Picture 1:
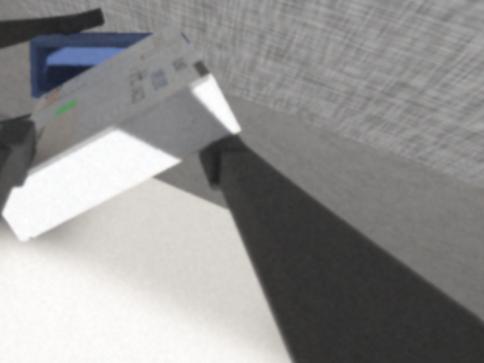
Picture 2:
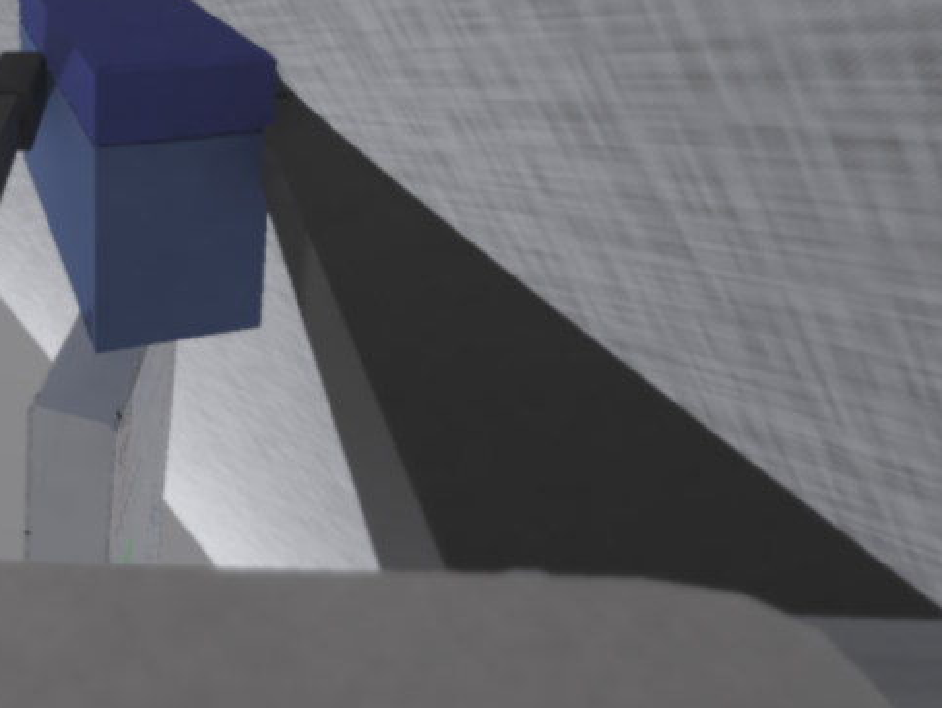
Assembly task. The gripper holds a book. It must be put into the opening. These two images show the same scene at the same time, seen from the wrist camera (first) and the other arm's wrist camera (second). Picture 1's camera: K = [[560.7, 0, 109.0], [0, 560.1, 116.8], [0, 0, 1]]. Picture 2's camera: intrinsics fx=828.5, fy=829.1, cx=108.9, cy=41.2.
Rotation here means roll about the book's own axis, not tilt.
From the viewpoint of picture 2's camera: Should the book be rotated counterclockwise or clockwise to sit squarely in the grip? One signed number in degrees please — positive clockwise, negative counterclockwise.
-30
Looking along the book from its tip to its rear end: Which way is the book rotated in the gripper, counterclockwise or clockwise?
clockwise
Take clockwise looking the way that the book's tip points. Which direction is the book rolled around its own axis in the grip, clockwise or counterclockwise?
counterclockwise
